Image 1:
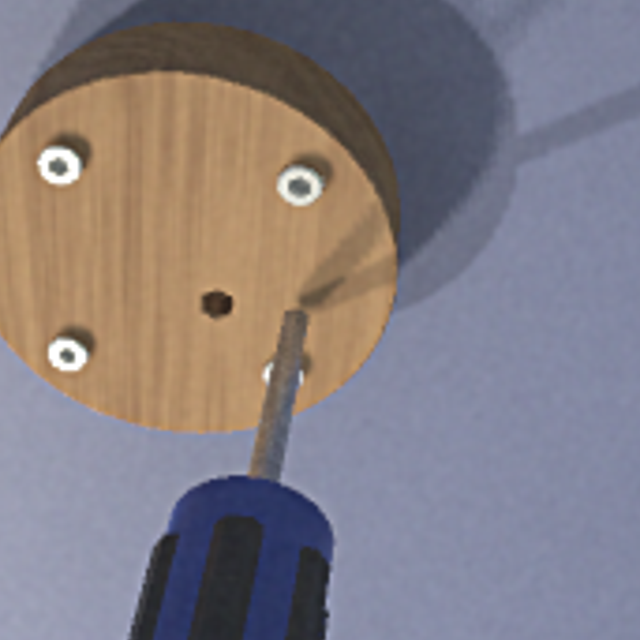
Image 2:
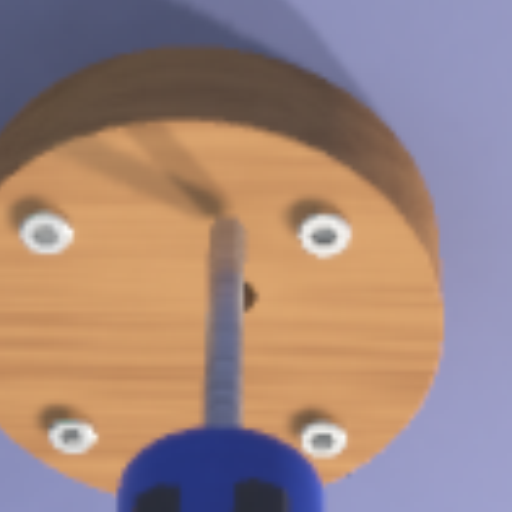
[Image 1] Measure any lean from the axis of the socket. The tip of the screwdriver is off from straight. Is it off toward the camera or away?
toward

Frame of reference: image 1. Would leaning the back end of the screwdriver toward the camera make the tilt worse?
No

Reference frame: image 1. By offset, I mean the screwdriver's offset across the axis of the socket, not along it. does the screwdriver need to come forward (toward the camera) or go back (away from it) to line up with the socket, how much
back, 1 mm

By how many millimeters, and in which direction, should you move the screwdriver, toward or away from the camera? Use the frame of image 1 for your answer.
1 mm away from the camera

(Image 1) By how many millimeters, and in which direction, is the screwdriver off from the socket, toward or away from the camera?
1 mm toward the camera

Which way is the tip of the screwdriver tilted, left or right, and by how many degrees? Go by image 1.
Right, 2.2 degrees

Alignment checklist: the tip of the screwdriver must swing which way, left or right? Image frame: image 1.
left

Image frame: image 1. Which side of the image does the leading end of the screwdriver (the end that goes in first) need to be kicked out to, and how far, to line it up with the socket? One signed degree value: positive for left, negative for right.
2.2°

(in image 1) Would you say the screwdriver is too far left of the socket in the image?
No
